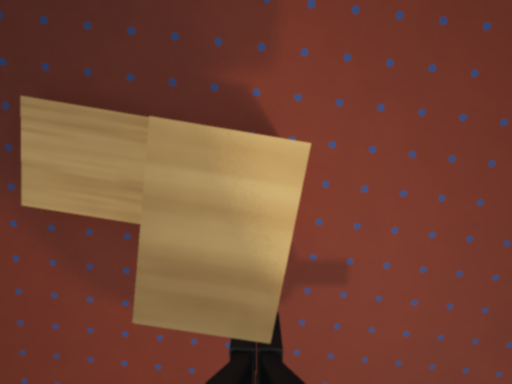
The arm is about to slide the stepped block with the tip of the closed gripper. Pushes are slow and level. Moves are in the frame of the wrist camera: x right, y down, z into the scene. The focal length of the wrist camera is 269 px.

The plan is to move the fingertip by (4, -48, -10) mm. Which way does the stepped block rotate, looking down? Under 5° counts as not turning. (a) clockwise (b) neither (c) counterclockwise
c

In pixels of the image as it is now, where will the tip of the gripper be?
(266, 213)

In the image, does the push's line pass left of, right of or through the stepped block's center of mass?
Right of it

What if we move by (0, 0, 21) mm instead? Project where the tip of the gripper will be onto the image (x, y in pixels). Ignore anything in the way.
(256, 309)

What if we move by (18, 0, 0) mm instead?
(301, 331)

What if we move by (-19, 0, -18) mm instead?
(198, 360)

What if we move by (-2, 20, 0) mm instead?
(250, 381)

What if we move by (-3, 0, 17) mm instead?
(250, 312)

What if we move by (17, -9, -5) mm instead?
(301, 316)
